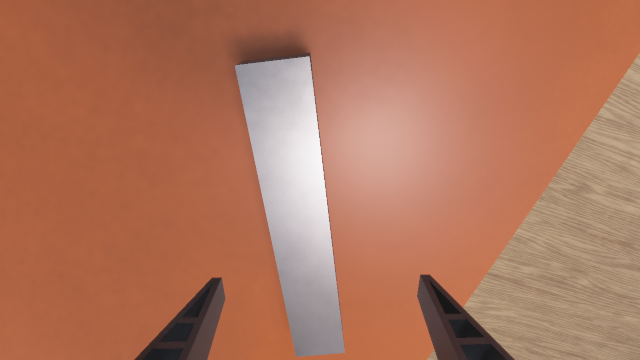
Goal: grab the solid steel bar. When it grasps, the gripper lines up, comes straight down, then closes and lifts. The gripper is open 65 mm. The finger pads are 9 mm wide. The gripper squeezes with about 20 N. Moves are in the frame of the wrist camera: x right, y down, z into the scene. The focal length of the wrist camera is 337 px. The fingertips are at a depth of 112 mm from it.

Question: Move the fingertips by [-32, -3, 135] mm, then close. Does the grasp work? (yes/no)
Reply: no

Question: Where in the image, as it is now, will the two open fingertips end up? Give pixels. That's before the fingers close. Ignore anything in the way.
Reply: [232, 225] and [320, 224]

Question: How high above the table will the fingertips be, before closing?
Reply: 11 mm
